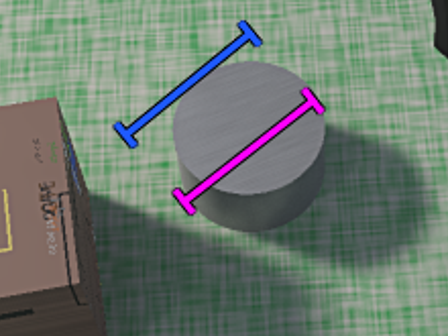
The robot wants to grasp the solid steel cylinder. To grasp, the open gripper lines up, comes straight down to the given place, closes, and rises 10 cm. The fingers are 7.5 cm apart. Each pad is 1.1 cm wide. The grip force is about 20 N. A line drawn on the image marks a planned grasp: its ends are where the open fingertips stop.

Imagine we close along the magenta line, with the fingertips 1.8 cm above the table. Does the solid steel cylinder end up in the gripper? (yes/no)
yes
